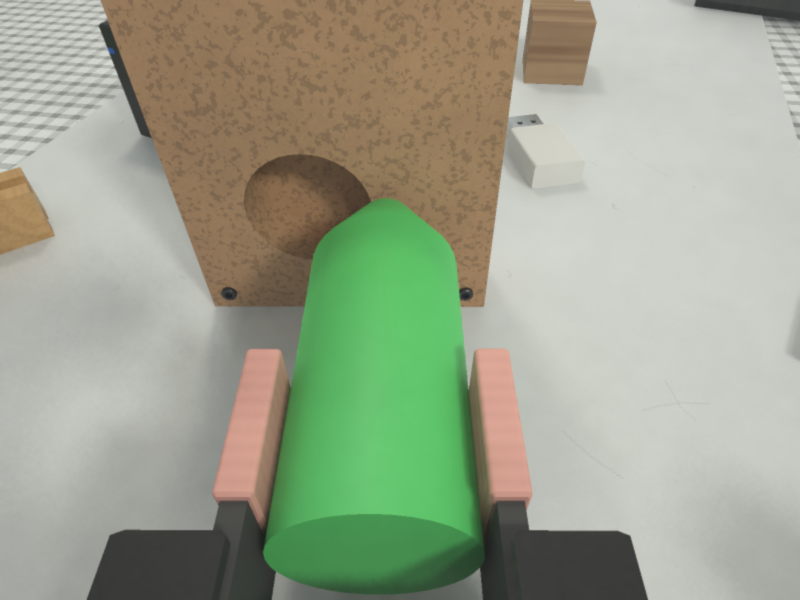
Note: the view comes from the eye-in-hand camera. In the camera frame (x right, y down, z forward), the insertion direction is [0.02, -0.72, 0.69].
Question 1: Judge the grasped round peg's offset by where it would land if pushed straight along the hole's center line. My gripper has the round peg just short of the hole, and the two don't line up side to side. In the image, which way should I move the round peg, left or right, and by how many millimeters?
Left, 17.9 mm
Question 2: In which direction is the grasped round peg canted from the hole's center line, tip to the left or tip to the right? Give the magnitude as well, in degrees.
Left, 1°
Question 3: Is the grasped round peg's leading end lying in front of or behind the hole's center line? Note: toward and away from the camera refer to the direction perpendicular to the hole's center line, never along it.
In front
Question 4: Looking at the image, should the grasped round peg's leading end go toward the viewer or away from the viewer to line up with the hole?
Away
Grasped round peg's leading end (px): [386, 218]
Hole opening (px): [308, 211]
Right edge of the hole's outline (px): [372, 221]
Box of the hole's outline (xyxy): [244, 154, 372, 258]
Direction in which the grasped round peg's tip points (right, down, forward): [0.00, -0.73, 0.69]
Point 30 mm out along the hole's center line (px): [288, 302]
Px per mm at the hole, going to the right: 4.3
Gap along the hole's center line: 3.9 mm
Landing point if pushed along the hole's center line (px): [386, 208]
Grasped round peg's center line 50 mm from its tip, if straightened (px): [374, 402]
